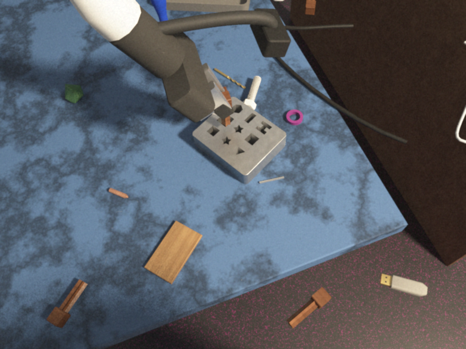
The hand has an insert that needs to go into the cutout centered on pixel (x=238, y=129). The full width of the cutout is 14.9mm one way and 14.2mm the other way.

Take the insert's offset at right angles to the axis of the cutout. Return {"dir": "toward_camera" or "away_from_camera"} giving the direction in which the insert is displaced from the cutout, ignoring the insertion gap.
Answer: {"dir": "away_from_camera"}
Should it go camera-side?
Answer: Yes.
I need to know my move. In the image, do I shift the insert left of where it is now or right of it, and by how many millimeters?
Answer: Right of it, 16.1 mm
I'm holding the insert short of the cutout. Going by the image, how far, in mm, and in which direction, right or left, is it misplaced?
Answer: 16.1 mm, left
